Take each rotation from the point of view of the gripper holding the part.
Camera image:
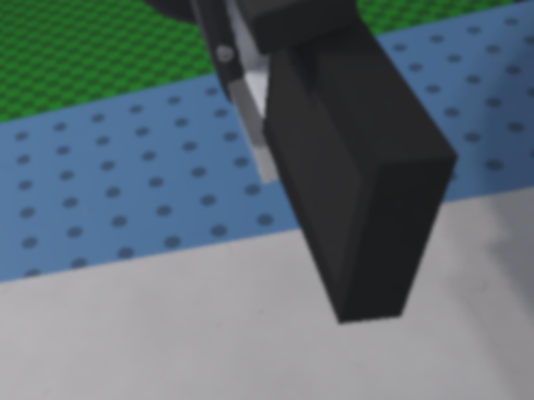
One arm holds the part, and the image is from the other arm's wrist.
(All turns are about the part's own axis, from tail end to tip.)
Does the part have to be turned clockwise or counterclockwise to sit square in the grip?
Clockwise

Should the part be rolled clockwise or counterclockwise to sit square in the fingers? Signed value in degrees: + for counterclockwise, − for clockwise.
-17
